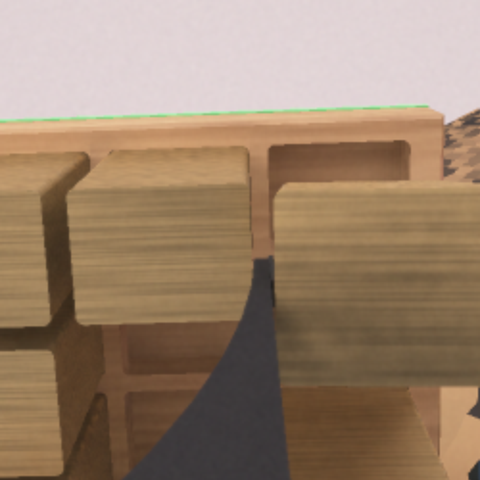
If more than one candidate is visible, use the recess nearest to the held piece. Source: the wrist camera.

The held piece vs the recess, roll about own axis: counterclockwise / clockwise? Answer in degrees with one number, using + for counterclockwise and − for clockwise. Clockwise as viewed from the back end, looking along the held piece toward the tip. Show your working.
Across its tip, its midline runs from [282, 246] to [448, 245]
Matched to the recess, that would run from [282, 247] to [448, 244]
So it's rolled about 1° clockwise
Final answer: -1
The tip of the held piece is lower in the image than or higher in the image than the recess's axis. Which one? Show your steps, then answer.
Tip at [364, 246], recess at [339, 197]
Gap along the axis ≈ 46.2 mm
Pushed straight in, it lands at [345, 211]
Its miss has a component of 14.2 px down in the image
Scale that way ≈ 2.67 px/mm
Offset = 14.2 / 2.67 = 5.3 mm
Final answer: lower
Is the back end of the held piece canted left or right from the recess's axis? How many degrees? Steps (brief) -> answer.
Tip at [364, 246]
50 mm back along its center line: [383, 266]
If it were straight, that would be at [395, 302]
The difference has a component of 13.5 px left
At about 4.11 px/mm, that's 13.5 / 4.11 = 3.3 mm
Its back end leans asin(3.3 / 50) = 4° that way, so its tip points right
Final answer: left, 4°
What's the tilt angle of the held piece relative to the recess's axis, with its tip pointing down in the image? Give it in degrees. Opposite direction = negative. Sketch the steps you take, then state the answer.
Tip at [364, 246]
50 mm back along its center line: [383, 266]
If it were straight, that would be at [395, 302]
The difference has a component of 34.4 px up in the image
At about 3.93 px/mm, that's 34.4 / 3.93 = 8.8 mm
Its back end leans asin(8.8 / 50) = 10° that way, so its tip points down in the image
Final answer: 10
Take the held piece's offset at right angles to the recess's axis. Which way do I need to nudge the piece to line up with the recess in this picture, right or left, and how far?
Left, 2.4 mm
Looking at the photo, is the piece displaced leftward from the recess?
No
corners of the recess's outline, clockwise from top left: [267, 145], [410, 140], [409, 248], [270, 252]
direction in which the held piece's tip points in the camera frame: [0.08, -0.01, 1.00]
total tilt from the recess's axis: 11°
